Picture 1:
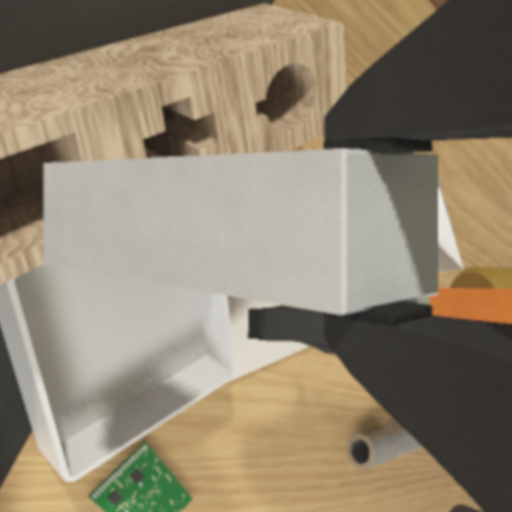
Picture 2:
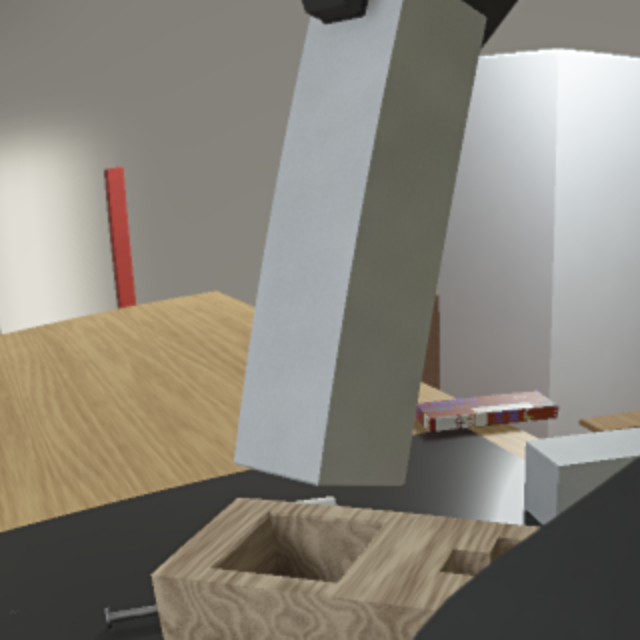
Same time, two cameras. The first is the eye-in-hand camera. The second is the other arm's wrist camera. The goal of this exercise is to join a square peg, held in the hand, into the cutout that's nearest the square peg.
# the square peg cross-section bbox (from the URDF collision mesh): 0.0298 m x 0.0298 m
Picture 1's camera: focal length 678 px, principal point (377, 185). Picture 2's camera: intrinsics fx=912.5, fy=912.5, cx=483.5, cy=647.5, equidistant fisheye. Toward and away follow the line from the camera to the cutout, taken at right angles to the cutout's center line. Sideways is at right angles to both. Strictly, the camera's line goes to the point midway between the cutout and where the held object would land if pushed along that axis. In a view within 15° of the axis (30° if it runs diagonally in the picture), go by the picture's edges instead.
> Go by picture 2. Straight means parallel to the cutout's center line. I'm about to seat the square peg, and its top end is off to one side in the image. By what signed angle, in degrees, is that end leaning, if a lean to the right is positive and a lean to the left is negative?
12.4°

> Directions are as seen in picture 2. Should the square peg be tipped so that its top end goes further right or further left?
left

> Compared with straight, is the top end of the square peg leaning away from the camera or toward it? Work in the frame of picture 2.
Away

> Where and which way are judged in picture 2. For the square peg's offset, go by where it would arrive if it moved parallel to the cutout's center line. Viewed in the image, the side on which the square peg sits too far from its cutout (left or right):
Right

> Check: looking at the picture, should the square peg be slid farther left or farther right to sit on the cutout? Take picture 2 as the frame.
Farther left

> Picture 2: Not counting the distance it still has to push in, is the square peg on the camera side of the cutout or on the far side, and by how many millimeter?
On the camera side, 4 mm.
